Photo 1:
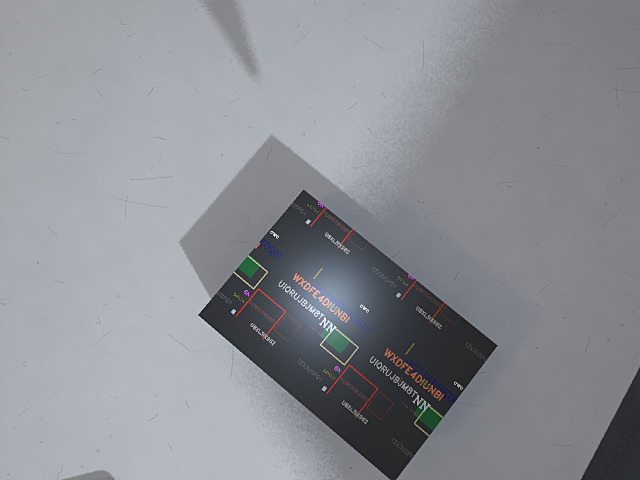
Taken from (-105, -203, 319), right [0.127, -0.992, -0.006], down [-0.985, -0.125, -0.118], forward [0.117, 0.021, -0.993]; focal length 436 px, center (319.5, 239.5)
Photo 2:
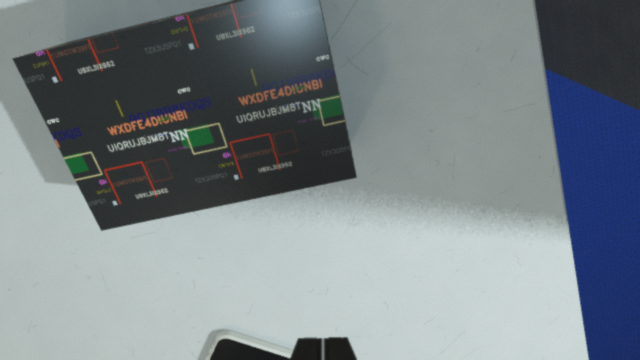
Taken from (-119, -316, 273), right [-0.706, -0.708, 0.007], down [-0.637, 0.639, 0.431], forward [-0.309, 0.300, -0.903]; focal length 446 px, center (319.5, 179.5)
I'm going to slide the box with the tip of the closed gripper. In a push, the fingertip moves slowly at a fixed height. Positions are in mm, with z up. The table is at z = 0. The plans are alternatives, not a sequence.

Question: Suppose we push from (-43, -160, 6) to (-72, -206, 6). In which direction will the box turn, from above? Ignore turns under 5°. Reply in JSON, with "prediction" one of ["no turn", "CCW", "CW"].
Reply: {"prediction": "CW"}

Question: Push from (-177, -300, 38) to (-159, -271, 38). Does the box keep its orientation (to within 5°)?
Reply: Yes

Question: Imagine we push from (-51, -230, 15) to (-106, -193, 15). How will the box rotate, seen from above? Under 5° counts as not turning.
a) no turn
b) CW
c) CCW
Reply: c

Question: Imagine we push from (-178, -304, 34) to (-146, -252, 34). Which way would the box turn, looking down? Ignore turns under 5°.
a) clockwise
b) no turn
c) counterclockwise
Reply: b
